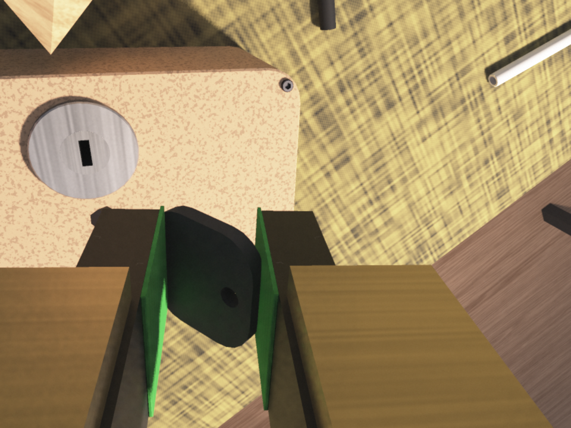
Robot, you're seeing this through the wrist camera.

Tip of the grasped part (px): x=95, y=217
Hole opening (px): x=85, y=153
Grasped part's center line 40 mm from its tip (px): x=238, y=294
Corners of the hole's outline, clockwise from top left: x=78, y=140, x=88, y=139, x=93, y=165, x=82, y=166
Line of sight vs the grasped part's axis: 43°
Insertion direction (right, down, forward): [-0.37, -0.45, 0.81]
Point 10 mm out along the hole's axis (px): x=86, y=166
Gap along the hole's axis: 40.6 mm
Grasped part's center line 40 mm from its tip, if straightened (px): x=106, y=342
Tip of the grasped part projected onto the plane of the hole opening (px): x=88, y=152
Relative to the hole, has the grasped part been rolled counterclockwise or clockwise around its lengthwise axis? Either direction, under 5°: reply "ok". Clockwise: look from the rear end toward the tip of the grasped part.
ok
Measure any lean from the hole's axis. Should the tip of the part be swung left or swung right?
It should be swung right.
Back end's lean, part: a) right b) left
a
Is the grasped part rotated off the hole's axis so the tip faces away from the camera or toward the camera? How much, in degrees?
0°
